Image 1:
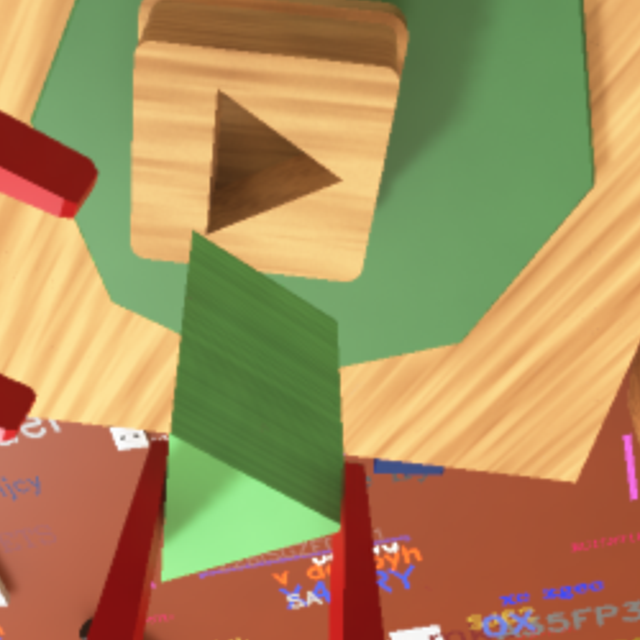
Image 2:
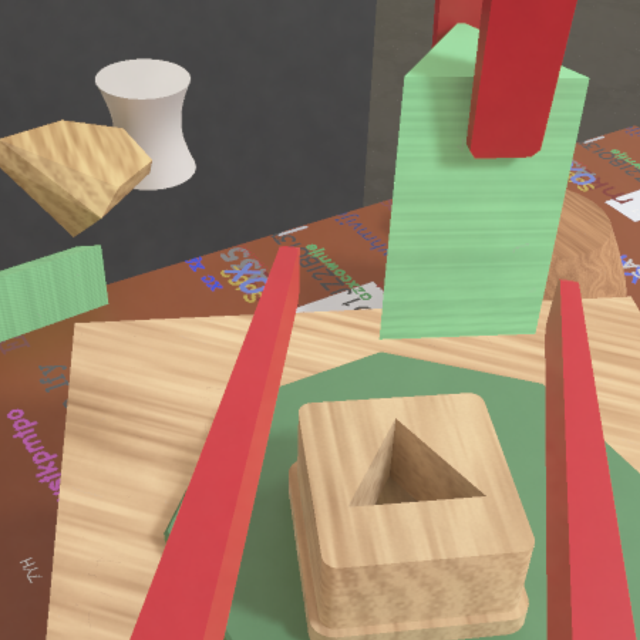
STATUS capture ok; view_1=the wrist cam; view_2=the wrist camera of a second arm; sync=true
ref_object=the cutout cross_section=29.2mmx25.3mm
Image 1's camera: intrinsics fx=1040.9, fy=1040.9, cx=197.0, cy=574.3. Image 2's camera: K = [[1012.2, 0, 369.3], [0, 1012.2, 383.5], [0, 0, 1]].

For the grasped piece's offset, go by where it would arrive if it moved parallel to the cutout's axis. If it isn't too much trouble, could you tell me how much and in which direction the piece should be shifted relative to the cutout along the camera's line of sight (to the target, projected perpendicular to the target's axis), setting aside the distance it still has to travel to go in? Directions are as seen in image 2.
1.3 mm toward the camera
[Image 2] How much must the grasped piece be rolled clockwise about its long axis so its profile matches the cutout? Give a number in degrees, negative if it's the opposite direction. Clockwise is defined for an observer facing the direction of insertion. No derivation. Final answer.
0
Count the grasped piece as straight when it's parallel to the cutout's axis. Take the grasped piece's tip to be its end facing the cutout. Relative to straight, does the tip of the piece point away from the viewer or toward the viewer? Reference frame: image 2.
toward
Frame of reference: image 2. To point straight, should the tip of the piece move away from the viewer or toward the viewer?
away
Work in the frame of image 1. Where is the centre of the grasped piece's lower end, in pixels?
(237, 312)
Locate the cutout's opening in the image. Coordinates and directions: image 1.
(255, 170)
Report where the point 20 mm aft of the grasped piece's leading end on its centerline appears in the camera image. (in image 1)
(233, 389)
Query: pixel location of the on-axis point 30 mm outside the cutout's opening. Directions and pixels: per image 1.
(243, 254)
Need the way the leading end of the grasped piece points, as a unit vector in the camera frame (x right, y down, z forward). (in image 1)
[0.06, -0.76, 0.65]
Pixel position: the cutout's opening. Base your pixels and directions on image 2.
(409, 472)
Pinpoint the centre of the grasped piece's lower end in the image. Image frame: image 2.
(447, 310)
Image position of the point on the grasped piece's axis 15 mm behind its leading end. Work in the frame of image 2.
(458, 239)
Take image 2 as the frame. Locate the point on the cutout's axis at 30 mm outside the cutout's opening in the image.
(423, 363)
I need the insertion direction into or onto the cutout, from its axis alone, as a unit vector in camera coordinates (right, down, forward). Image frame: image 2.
[-0.06, 0.75, 0.65]
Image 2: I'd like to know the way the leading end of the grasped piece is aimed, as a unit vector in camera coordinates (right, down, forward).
[-0.07, 0.79, 0.61]
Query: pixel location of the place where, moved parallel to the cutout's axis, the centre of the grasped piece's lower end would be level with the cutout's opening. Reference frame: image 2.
(425, 469)
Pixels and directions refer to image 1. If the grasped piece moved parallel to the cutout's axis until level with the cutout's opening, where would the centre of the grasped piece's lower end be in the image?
(255, 187)
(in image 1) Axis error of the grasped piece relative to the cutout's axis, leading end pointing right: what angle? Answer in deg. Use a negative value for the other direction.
-3
